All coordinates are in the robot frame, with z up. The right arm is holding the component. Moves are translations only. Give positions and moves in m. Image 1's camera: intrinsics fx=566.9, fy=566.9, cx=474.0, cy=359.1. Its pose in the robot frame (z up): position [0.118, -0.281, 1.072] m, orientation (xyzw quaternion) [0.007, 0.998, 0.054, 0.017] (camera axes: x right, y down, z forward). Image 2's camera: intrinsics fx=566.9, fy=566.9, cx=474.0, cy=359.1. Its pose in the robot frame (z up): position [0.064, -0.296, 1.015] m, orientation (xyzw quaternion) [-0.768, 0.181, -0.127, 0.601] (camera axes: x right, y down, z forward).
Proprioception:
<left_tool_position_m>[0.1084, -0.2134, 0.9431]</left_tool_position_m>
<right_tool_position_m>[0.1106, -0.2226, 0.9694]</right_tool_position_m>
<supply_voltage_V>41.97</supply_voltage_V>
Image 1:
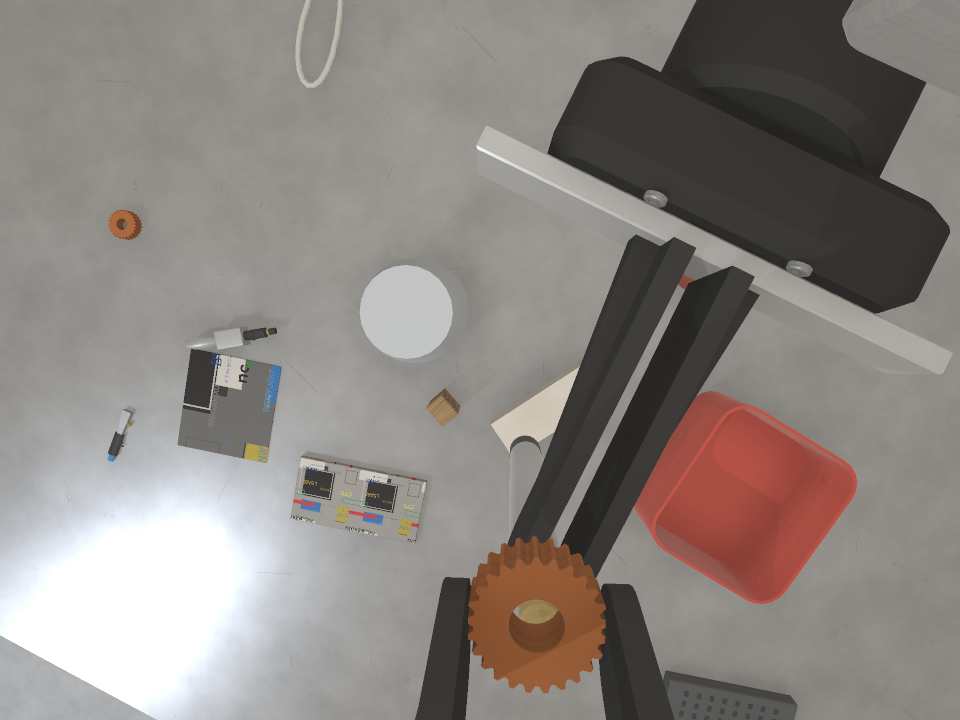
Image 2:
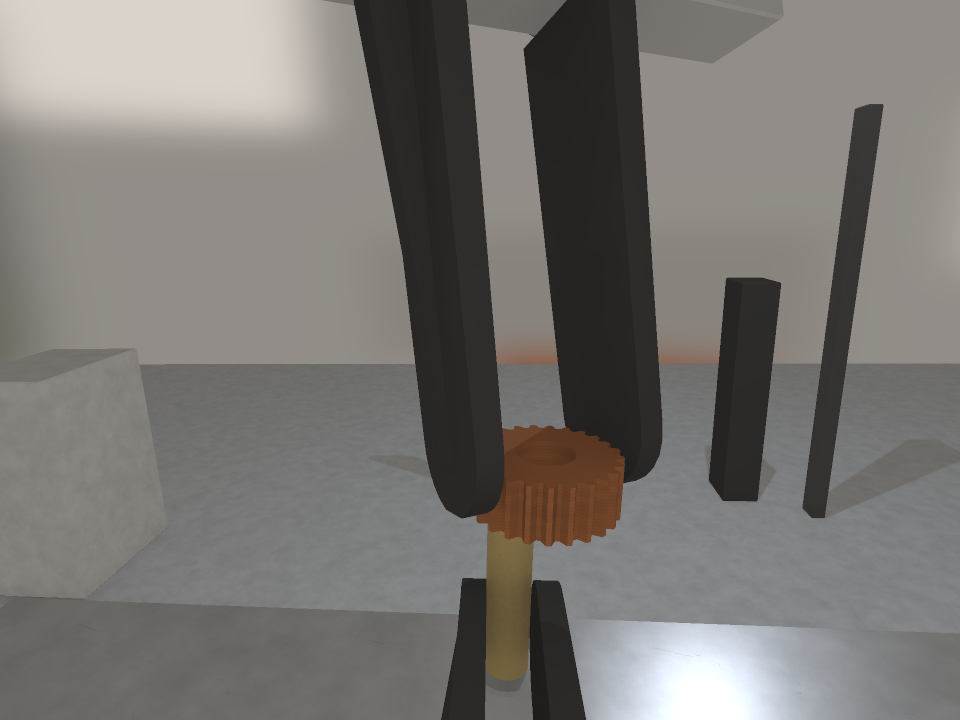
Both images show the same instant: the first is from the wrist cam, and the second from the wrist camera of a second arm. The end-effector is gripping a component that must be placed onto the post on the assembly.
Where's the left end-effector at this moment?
[0.1084, -0.2134, 0.9431]
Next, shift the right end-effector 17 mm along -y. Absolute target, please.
[0.1106, -0.2396, 0.9694]
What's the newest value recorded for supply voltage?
41.97 V
